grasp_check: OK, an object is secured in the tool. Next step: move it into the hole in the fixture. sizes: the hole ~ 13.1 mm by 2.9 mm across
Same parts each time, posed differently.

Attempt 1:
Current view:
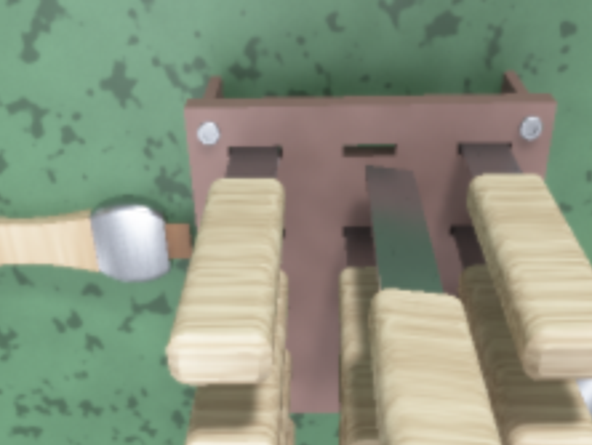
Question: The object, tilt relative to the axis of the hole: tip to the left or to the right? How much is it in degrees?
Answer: 0°

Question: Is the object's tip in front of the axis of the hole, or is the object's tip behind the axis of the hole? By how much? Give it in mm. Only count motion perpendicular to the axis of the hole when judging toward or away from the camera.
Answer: Behind, 3.4 mm
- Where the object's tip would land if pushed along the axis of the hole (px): (387, 161)

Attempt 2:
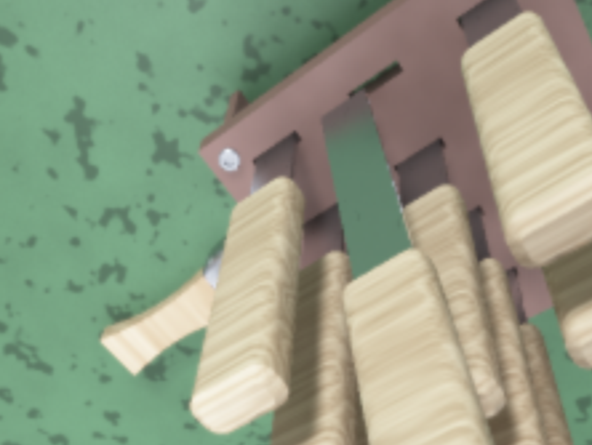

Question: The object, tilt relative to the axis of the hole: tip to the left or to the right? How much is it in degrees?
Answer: Left, 7°

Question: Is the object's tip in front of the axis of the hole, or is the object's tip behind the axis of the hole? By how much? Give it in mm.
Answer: Behind, 2.9 mm
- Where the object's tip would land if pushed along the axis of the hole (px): (343, 97)

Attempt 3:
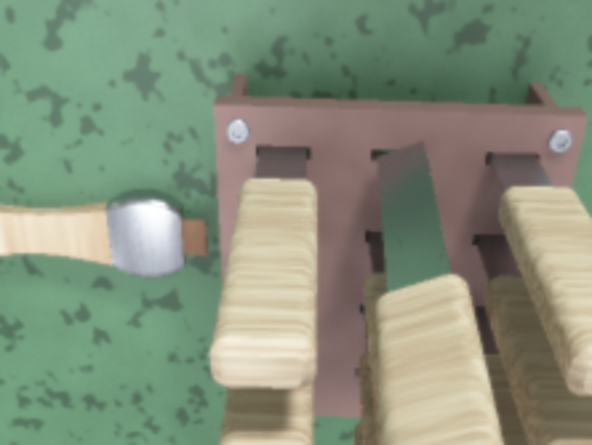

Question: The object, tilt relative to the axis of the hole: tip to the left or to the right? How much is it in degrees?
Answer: Right, 2°

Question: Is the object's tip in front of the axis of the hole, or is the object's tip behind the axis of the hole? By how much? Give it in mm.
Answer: In front, 2.5 mm
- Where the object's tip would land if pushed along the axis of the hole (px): (399, 144)
